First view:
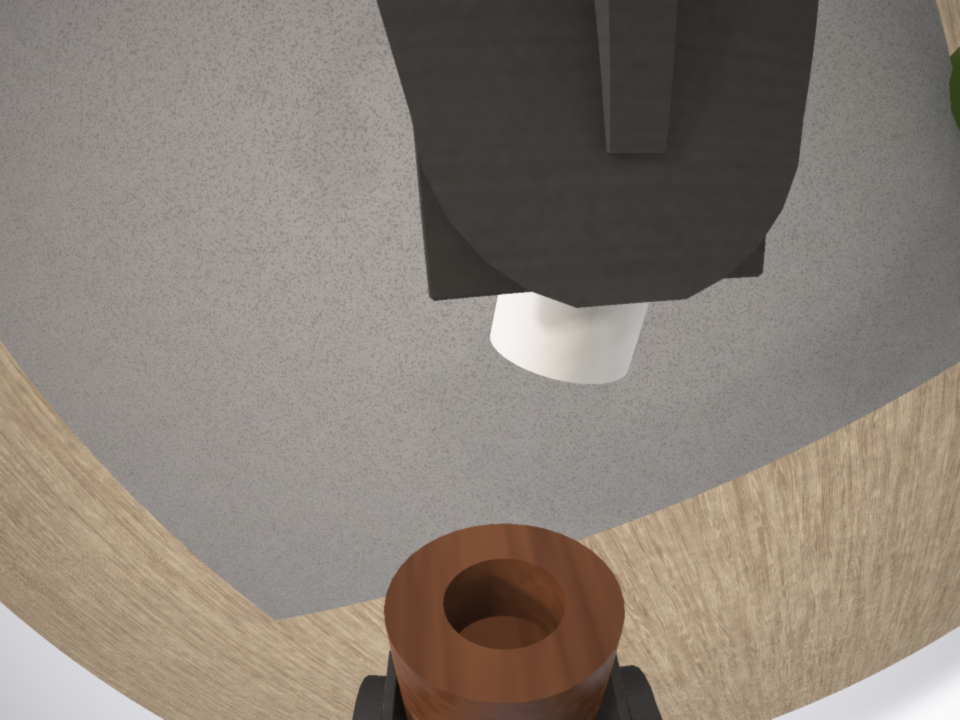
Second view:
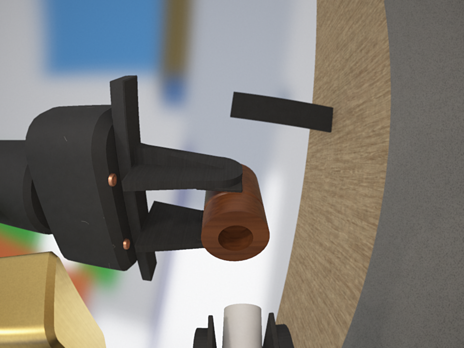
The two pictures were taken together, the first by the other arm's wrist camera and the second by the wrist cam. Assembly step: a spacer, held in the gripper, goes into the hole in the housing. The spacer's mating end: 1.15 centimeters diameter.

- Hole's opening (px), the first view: (504, 600)
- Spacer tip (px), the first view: (560, 348)
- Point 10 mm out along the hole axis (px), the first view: (506, 533)
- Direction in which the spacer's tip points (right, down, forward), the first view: [-0.17, 0.89, 0.43]
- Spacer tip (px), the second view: (242, 310)
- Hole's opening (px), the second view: (235, 238)
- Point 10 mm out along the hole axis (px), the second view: (236, 258)
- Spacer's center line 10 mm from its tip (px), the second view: (242, 340)
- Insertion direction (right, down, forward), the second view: [-0.03, -0.47, 0.88]
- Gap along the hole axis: 28 mm
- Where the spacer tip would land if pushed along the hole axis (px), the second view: (238, 246)
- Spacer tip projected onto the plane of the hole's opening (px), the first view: (543, 590)

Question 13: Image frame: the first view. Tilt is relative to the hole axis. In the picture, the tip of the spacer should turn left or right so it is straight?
right

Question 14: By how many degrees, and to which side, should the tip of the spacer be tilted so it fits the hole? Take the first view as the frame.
11° to the right

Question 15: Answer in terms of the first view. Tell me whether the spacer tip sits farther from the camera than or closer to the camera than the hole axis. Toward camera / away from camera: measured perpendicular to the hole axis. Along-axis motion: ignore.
Farther

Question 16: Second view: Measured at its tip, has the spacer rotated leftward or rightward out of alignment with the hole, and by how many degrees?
Rightward, 4°

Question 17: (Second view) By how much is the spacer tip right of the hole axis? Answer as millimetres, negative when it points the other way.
1
